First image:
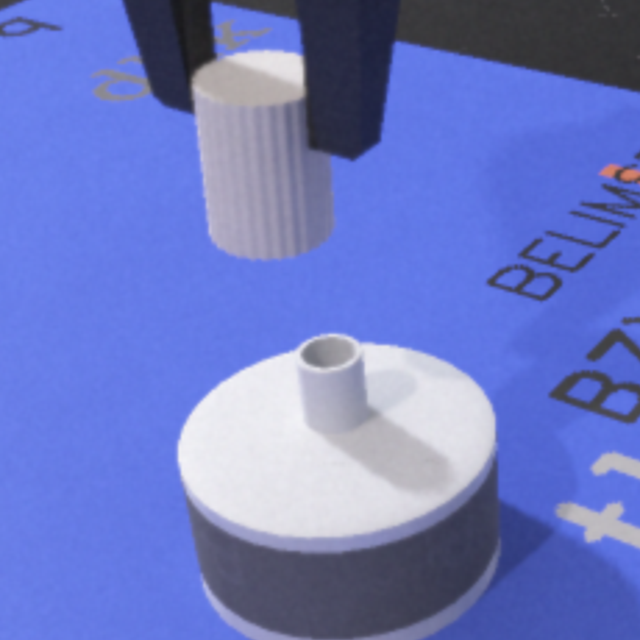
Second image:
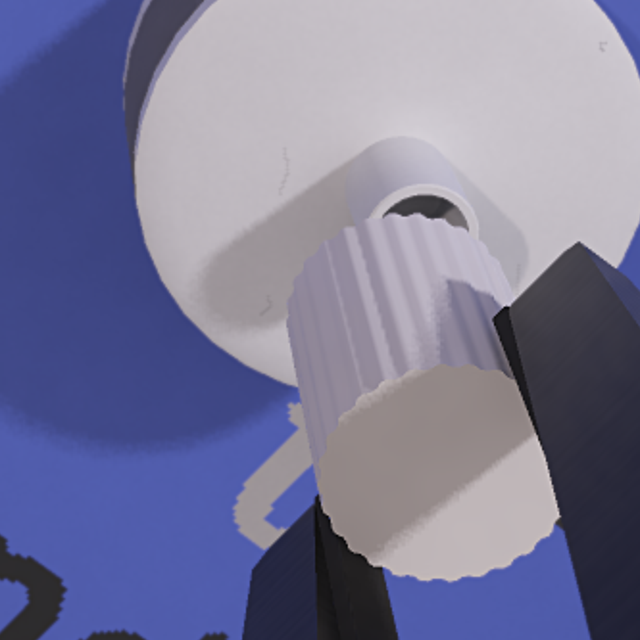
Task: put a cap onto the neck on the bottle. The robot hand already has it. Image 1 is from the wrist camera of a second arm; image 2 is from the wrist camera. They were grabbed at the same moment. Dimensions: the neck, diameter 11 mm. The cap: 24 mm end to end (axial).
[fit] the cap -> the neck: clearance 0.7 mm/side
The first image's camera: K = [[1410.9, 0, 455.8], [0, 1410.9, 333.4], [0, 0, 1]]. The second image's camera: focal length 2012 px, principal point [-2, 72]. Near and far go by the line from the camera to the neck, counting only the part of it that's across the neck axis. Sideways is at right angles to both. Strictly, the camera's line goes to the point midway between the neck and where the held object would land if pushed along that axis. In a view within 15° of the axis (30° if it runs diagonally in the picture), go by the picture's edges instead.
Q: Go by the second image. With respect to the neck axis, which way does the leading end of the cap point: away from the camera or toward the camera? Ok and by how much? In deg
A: Toward, 1°
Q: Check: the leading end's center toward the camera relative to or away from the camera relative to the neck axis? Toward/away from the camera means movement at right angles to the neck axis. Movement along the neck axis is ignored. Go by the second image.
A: Toward
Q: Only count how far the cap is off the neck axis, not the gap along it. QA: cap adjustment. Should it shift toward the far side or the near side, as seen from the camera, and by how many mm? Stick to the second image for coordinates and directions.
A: Far side, 8.5 mm
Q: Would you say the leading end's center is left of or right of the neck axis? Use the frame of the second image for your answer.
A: Left
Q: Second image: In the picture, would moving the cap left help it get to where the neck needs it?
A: No
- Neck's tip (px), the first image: [328, 352]
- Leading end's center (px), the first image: [272, 227]
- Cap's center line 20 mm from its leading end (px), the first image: [261, 101]
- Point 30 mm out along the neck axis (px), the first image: [309, 186]
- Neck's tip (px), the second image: [421, 237]
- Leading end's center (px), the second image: [398, 312]
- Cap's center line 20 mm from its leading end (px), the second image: [438, 447]
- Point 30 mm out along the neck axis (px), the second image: [491, 390]
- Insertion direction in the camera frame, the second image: [0.01, -0.34, 0.94]
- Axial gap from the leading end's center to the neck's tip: 27.7 mm
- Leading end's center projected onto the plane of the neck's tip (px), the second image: [346, 180]
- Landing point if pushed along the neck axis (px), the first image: [293, 382]
